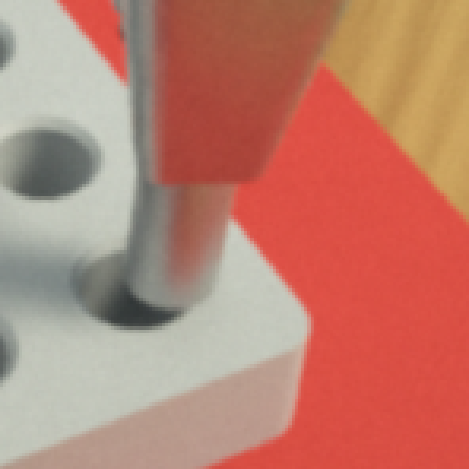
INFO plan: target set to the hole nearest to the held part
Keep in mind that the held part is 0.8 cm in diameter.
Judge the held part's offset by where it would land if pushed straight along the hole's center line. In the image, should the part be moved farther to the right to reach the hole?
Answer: No
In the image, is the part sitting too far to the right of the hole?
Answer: Yes
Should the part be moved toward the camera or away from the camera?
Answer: away from the camera
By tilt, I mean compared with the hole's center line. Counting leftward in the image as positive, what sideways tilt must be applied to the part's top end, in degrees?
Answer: 3°
